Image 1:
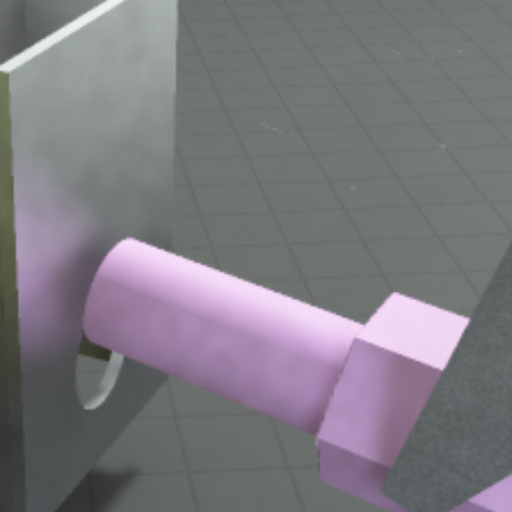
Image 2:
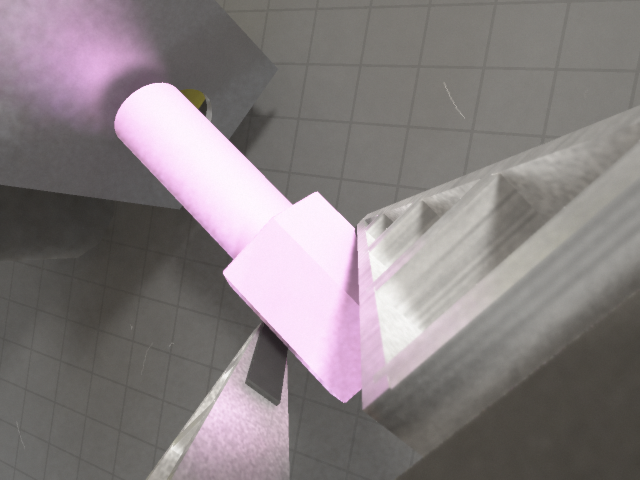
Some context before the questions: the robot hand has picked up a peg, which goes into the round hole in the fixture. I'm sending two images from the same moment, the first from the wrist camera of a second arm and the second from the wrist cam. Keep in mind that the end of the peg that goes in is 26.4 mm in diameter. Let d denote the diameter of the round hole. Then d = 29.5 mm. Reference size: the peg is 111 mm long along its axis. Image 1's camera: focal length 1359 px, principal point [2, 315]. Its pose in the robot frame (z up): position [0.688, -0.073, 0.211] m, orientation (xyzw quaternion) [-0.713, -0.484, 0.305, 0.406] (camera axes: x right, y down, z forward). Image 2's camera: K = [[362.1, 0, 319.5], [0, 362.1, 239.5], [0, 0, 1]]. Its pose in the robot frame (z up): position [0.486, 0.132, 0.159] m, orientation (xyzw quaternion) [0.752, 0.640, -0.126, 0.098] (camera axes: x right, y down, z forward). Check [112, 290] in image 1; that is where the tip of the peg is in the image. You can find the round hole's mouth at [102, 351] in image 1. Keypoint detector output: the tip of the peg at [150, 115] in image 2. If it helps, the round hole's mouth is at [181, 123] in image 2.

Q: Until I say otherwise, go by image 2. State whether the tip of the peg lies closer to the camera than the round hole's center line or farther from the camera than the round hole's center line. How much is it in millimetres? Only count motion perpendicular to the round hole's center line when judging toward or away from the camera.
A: 17 mm closer
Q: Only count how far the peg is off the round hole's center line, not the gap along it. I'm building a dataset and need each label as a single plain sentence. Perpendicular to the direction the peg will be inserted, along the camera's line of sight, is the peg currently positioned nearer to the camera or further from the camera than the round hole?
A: It is positioned nearer to the camera.
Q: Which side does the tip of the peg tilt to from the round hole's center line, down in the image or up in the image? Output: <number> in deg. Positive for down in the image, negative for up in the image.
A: -3
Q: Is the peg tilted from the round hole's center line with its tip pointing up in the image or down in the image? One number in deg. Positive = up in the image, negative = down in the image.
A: 3
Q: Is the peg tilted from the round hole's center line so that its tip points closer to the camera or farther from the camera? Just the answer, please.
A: closer
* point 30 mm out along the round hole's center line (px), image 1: [216, 379]
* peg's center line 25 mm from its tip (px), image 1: [206, 327]
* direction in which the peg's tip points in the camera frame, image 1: [-0.82, -0.35, 0.45]
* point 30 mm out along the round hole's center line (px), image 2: [231, 168]
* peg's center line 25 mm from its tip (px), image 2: [197, 164]
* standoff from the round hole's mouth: 3 mm
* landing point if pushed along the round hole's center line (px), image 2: [144, 110]
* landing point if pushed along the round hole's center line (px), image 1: [99, 288]
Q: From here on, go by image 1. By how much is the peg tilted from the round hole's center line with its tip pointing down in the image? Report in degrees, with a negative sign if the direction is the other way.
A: -8
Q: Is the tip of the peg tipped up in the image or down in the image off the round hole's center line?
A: up
